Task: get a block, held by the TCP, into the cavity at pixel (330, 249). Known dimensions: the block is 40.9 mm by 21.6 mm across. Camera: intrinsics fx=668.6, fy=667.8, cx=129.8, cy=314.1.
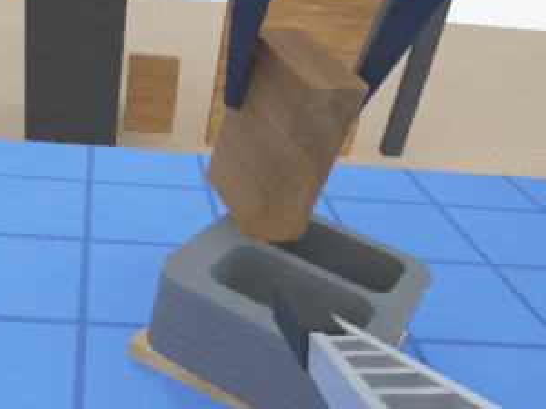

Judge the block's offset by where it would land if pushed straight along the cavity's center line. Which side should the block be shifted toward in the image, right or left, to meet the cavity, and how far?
Right, 30.1 mm
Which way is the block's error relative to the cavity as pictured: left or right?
Left
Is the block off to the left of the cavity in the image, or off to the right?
It's off to the left.
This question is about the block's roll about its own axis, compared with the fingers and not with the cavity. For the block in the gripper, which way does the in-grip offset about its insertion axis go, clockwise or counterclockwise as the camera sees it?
counterclockwise
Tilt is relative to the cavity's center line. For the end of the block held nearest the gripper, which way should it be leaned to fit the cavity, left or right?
left
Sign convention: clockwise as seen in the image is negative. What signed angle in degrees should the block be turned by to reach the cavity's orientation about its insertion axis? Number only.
37
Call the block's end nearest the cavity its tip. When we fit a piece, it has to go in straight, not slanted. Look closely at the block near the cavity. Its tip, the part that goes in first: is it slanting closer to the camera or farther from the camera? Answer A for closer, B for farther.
B
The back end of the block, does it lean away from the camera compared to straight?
No
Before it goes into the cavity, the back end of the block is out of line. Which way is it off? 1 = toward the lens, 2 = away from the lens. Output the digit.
1
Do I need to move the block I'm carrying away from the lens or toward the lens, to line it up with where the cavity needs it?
I need to move it toward the lens.
